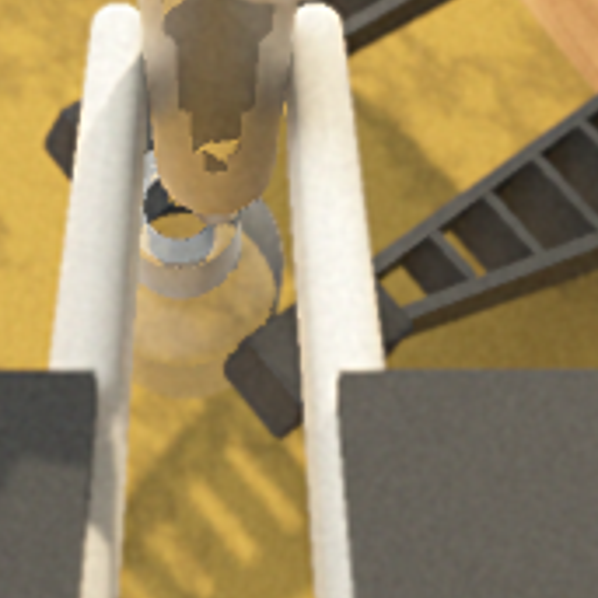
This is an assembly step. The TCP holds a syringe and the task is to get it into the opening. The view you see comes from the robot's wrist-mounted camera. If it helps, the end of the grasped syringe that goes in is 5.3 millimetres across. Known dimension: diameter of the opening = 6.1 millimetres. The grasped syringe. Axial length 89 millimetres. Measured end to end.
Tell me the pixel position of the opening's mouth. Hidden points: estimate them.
[179, 204]

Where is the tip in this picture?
[214, 201]

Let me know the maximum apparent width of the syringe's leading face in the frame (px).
50 px

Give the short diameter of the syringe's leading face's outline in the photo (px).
49 px

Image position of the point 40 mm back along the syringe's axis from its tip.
[217, 52]

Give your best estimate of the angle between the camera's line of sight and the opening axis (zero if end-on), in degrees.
14.6°

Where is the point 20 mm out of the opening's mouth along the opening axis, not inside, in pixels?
[174, 136]

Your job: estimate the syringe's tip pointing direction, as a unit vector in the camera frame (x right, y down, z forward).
[0.00, 0.42, 0.91]

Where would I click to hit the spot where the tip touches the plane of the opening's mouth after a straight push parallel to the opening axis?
[214, 206]

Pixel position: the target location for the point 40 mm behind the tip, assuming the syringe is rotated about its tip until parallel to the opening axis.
[215, 42]

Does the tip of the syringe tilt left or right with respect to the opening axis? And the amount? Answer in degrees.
left, 0.1°

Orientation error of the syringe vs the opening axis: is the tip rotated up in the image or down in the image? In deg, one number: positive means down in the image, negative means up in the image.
-1.0

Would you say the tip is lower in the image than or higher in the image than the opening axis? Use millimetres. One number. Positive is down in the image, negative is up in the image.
+0.2

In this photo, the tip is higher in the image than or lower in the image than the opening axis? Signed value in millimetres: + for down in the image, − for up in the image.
+0.2

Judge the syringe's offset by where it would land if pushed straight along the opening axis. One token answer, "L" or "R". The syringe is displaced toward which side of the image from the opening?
R

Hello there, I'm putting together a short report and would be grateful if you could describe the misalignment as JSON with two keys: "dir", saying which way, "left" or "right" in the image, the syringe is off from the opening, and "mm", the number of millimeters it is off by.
{"dir": "right", "mm": 3.1}

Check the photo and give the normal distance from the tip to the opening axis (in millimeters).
3.1 mm
